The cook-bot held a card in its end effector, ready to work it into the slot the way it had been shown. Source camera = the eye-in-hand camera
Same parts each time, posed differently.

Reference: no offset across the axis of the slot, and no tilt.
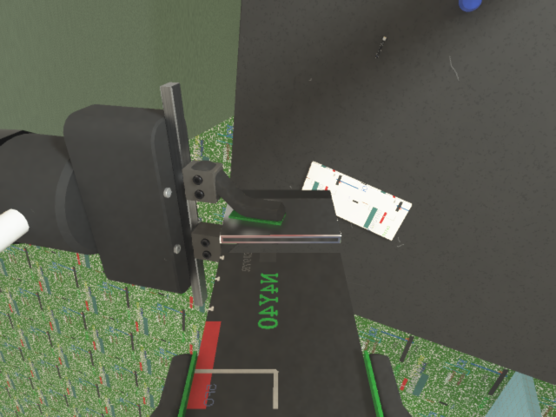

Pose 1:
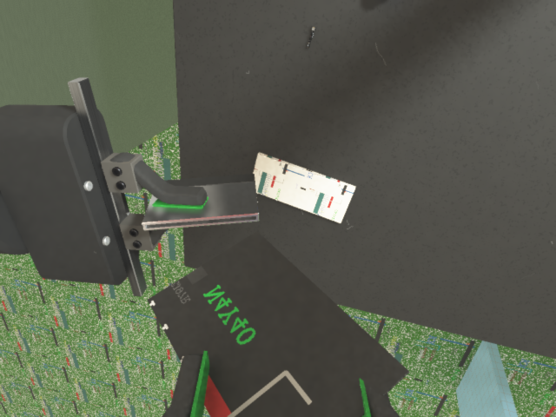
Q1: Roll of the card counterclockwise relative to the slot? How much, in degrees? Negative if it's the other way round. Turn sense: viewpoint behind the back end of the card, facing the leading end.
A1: 12

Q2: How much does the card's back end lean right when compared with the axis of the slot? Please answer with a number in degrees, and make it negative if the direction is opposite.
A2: 29
